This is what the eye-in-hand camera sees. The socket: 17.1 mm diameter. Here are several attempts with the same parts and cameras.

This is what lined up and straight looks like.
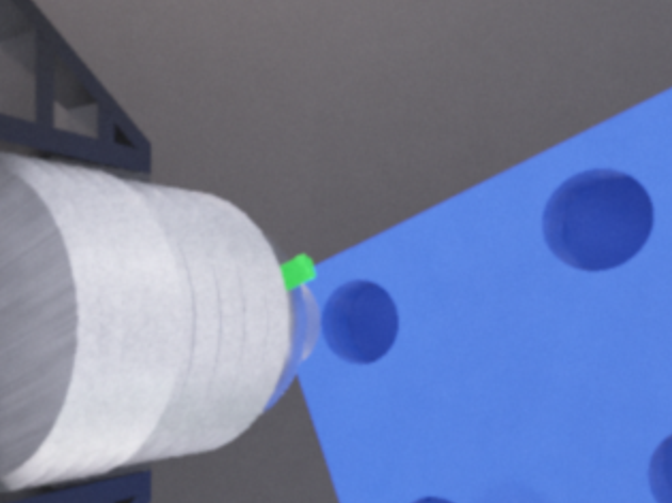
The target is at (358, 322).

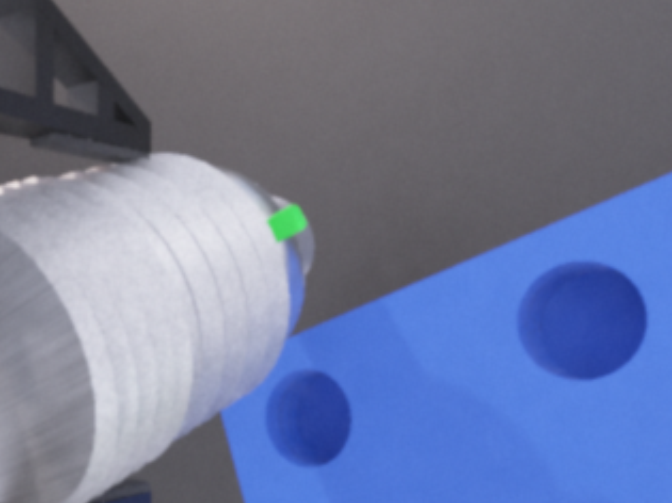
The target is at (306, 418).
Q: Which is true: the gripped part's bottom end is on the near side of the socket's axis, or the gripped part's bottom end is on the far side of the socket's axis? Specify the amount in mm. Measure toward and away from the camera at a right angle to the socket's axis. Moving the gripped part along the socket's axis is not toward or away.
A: Far side, 8 mm
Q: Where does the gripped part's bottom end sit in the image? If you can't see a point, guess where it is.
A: (275, 241)
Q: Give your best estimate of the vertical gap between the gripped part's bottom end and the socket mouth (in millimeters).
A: 5 mm

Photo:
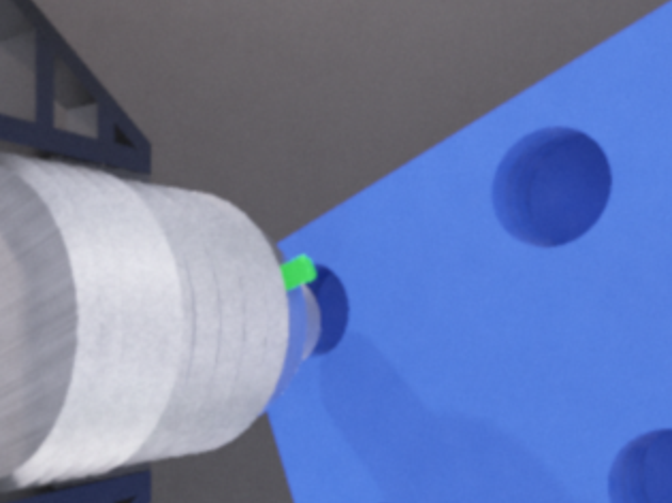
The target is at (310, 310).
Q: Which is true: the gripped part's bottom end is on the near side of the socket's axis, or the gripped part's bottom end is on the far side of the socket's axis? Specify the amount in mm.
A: 0 mm
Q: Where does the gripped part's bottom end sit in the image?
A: (282, 322)
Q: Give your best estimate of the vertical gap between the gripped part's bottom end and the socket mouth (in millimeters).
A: 8 mm

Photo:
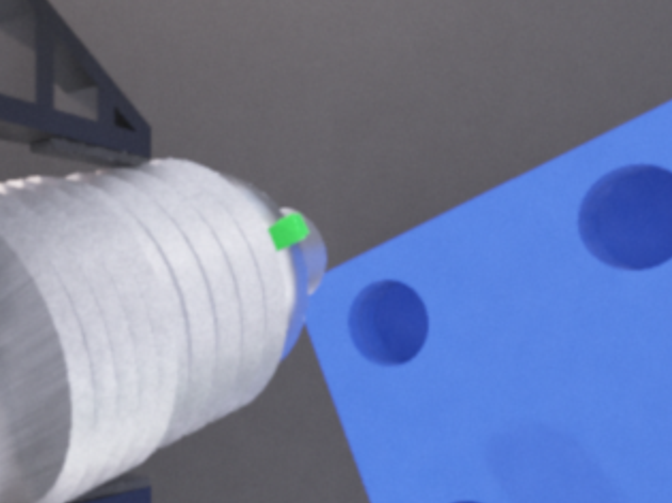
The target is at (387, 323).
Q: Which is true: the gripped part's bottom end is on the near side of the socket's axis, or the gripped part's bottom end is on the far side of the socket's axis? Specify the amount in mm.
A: Far side, 4 mm
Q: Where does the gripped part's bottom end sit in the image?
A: (288, 254)
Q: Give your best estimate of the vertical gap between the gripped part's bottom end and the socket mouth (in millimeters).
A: 28 mm

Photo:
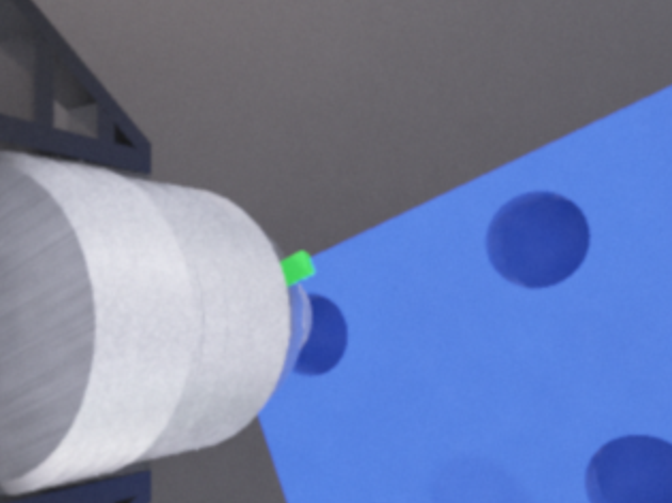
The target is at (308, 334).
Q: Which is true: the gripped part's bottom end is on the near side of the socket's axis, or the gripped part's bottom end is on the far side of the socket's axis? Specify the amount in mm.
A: Near side, 5 mm
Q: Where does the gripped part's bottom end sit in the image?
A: (272, 316)
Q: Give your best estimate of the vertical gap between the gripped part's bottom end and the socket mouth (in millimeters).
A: 25 mm

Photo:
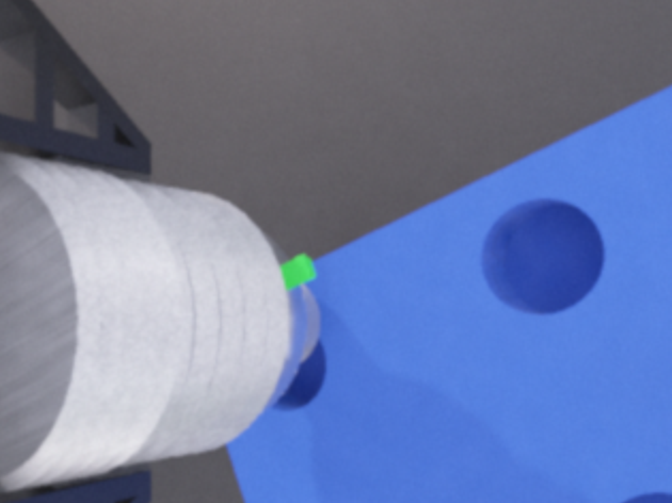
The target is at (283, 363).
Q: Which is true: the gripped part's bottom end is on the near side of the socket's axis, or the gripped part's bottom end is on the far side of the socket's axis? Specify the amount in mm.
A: Near side, 2 mm
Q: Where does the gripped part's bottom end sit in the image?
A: (282, 322)
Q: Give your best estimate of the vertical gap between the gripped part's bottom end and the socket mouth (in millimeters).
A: 3 mm
